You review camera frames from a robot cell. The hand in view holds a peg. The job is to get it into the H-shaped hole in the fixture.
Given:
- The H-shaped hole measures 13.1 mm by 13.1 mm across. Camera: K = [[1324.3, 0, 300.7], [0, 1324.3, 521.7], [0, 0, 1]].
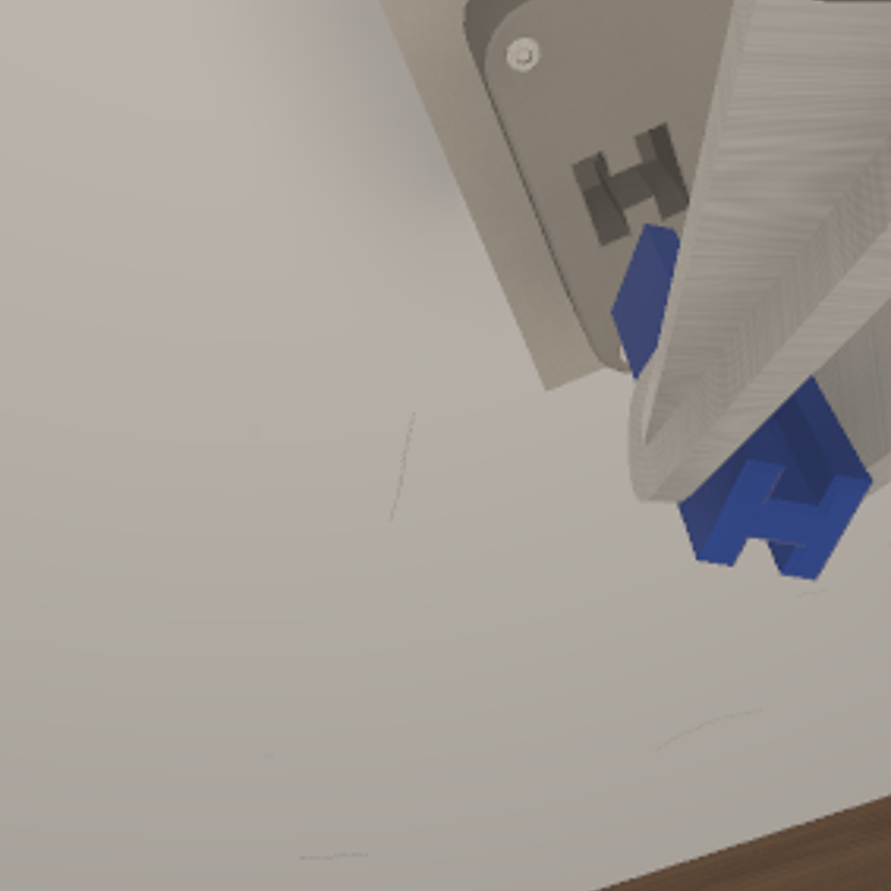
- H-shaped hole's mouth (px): [633, 187]
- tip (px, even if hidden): [673, 275]
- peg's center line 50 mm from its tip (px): [777, 509]
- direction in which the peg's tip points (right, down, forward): [0.02, -0.61, 0.79]
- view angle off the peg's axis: 31°

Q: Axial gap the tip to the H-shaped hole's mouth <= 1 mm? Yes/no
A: no
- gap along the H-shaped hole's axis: 16.8 mm
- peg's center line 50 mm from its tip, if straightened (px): [808, 494]

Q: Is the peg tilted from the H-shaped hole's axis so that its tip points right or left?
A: right

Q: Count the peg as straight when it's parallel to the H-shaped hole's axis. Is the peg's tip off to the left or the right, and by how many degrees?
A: The right, 3°

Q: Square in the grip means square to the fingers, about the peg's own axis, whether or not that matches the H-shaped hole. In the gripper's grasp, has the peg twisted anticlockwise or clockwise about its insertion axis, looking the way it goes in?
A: Clockwise

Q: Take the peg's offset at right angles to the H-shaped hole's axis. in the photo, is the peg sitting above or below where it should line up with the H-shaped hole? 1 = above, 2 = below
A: 2

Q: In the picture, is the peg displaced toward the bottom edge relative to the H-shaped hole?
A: Yes

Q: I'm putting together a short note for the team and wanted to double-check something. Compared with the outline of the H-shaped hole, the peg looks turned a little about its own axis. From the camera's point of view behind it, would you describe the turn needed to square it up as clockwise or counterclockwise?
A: Counterclockwise

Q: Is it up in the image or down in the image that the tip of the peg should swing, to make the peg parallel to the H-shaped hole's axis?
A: down
